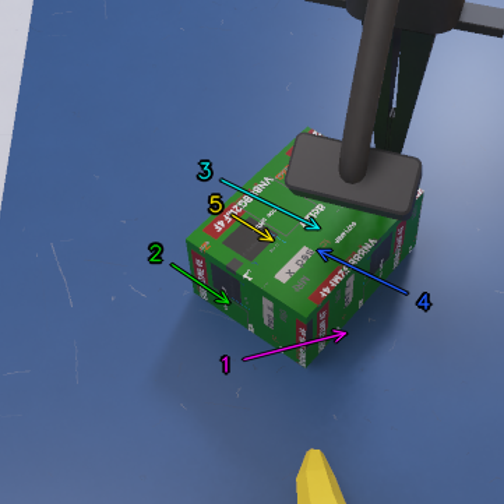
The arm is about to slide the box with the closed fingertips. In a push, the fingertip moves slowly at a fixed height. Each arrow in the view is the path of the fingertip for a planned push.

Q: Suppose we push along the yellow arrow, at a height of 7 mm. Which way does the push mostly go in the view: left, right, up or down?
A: right

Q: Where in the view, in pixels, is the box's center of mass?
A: [306, 242]

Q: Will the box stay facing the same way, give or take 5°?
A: Yes.
